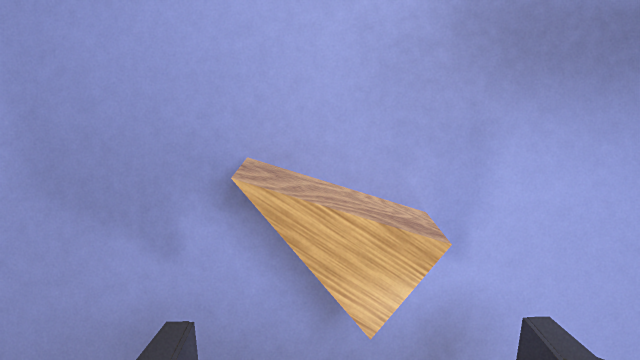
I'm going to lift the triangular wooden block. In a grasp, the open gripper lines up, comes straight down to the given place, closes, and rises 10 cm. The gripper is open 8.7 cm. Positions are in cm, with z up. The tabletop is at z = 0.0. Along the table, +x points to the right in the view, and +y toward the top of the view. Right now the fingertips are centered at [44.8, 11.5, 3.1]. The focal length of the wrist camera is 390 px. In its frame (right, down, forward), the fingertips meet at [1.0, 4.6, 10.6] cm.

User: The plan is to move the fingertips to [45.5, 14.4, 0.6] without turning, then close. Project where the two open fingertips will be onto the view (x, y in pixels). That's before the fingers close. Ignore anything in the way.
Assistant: [234, 214] and [511, 211]

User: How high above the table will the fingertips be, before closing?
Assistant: 0.6 cm

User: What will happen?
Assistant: It's held firmly, and lifts cleanly.
